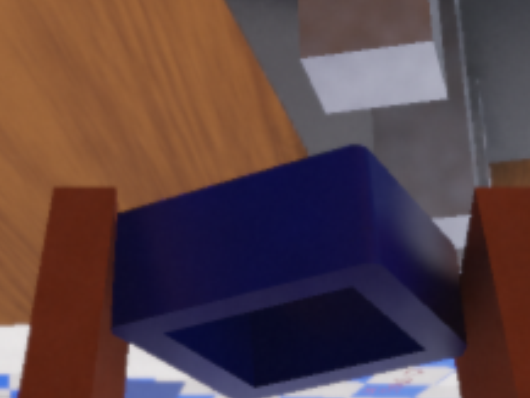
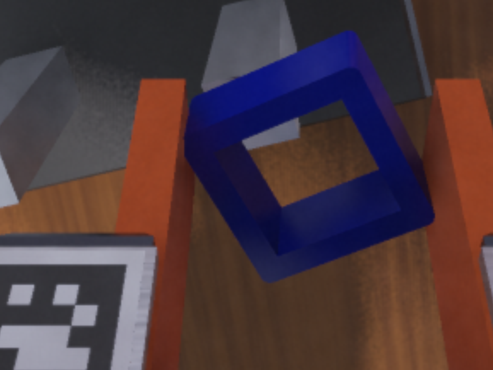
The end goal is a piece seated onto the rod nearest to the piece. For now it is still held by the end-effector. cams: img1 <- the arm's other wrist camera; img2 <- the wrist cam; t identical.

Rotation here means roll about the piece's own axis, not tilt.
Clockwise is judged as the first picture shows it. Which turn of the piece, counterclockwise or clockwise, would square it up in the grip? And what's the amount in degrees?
27 deg clockwise

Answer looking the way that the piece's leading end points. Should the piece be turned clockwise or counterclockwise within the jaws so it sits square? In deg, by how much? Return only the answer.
27 deg clockwise

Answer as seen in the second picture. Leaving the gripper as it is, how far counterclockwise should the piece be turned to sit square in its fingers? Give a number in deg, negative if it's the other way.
-27

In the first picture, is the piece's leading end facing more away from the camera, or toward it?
away

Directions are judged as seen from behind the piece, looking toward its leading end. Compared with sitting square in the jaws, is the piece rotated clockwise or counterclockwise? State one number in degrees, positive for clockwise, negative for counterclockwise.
-27
